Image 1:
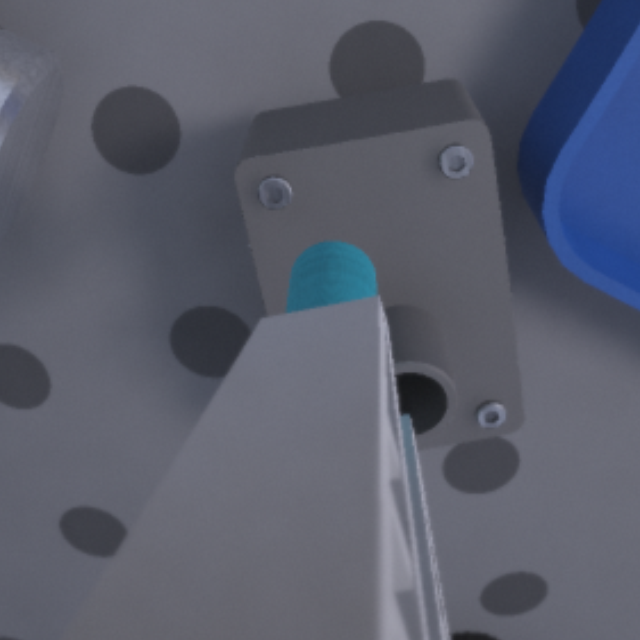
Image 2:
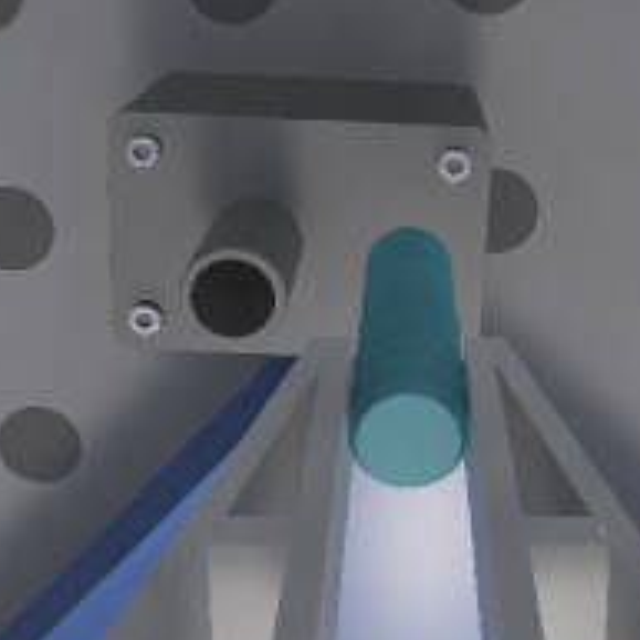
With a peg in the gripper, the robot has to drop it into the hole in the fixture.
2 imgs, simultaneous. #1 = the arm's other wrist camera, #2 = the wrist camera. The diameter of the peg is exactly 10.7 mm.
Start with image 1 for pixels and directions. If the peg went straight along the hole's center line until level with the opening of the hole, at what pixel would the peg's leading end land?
(333, 272)

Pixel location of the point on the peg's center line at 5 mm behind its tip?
(332, 295)

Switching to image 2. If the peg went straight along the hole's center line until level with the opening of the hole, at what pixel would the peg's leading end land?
(408, 260)

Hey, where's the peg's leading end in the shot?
(408, 264)

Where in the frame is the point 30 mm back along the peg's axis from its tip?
(408, 416)

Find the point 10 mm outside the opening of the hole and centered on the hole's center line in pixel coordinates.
(214, 341)

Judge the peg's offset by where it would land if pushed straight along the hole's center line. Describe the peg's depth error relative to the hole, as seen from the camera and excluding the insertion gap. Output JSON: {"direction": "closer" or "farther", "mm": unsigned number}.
{"direction": "closer", "mm": 10.0}

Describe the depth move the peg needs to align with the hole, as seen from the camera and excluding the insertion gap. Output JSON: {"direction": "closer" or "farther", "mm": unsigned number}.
{"direction": "farther", "mm": 10.0}

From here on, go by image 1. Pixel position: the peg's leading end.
(333, 276)

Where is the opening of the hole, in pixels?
(407, 405)

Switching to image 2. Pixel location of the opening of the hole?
(232, 298)

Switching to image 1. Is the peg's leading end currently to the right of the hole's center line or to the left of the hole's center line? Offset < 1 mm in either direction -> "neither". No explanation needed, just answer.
left

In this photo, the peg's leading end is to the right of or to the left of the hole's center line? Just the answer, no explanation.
left
